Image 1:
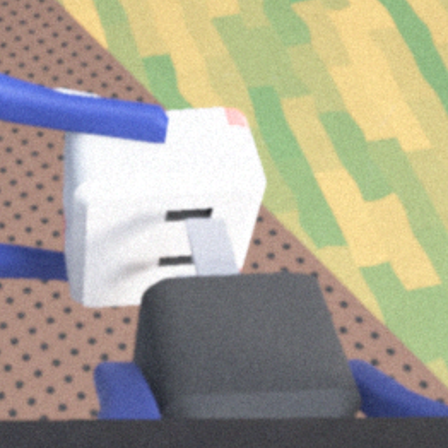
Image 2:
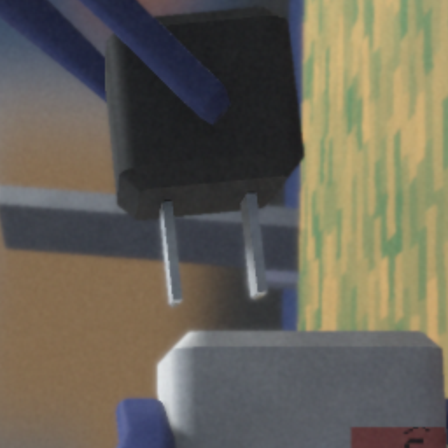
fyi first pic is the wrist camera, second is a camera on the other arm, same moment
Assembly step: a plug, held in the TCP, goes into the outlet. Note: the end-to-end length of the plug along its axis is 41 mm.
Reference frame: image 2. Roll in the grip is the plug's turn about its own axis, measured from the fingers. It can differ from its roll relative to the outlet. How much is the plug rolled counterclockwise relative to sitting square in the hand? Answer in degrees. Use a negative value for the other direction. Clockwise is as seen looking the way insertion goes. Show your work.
Across its tip, its midline runs from (171, 305) to (264, 296)
Square in the fingers, that would run from (171, 305) to (264, 296)
So it's rolled about 0°
Answer: 0

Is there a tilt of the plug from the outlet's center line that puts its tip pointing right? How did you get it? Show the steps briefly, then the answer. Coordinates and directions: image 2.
Tip at (217, 301)
30 mm back along its center line: (196, 110)
If it were straight, that would be at (214, 111)
The difference has a component of 17.5 px left
At about 6.48 px/mm, that's 17.5 / 6.48 = 2.7 mm
Its rear end leans asin(2.7 / 30) = 5° that way, so its tip points right
Answer: yes

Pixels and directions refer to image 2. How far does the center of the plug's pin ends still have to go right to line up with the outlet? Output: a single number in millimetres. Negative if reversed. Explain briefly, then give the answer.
Tip at (217, 301), outlet at (256, 344)
Gap along the axis ≈ 6.7 mm
Pushed straight in, it lands at (218, 345)
Its miss has a component of 38.4 px left
Scale that way ≈ 6.72 px/mm
Offset = 38.4 / 6.72 = 5.7 mm
Answer: 5.7

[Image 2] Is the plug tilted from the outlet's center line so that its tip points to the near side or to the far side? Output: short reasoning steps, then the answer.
Tip at (217, 301)
30 mm back along its center line: (196, 110)
If it were straight, that would be at (214, 111)
The difference has a component of 2.6 px to the near side
At about 2.32 px/mm, that's 2.6 / 2.32 = 1.1 mm
Its rear end leans asin(1.1 / 30) = 2° that way, so its tip points to the far side
Answer: far side
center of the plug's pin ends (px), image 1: (198, 247)
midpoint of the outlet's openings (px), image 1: (184, 238)
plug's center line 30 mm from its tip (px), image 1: (235, 397)
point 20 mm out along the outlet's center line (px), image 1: (206, 333)
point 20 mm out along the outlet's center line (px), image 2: (253, 214)
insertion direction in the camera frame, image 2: [0.00, 0.99, -0.12]
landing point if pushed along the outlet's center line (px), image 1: (191, 217)
